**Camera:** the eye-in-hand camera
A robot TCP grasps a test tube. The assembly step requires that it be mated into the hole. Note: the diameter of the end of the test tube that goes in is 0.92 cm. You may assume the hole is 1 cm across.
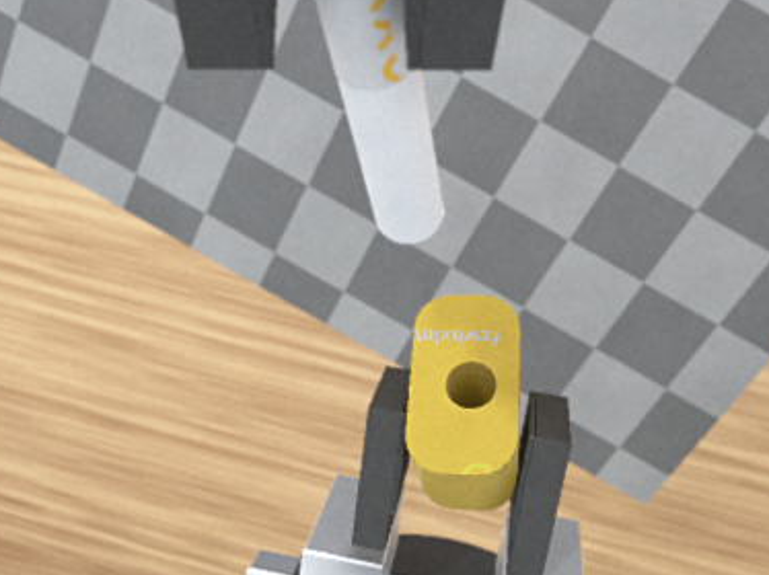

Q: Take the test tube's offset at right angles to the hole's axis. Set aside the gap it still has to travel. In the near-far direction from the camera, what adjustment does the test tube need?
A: Move it nearer the camera.
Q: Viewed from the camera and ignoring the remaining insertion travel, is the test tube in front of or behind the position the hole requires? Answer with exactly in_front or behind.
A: behind
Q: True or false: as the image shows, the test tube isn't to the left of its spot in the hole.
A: False
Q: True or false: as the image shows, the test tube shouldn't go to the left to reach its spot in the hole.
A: True
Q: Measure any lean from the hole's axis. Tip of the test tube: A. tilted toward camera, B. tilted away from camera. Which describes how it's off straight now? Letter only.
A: A
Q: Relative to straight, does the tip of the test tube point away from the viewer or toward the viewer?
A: toward
